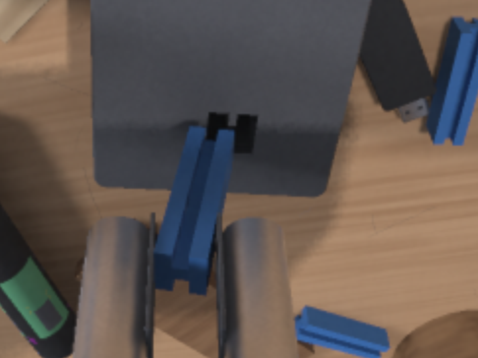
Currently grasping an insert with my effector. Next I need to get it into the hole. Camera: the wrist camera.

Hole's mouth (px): (231, 133)
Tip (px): (211, 146)
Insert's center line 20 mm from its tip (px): (194, 215)
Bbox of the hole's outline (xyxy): [204, 112, 258, 153]
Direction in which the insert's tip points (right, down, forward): [0.12, -0.69, 0.71]
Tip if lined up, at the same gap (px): (231, 146)
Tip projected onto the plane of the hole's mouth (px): (211, 133)

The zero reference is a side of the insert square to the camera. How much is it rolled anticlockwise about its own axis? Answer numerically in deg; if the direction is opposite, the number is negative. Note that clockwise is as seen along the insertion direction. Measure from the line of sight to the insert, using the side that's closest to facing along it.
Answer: 9.1

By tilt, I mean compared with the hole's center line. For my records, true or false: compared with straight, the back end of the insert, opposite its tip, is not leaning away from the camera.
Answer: True

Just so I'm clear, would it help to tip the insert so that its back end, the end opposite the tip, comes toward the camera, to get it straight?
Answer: No

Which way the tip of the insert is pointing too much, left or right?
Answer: It points too much to the right.

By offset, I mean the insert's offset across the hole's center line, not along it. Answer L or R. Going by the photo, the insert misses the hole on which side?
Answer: L
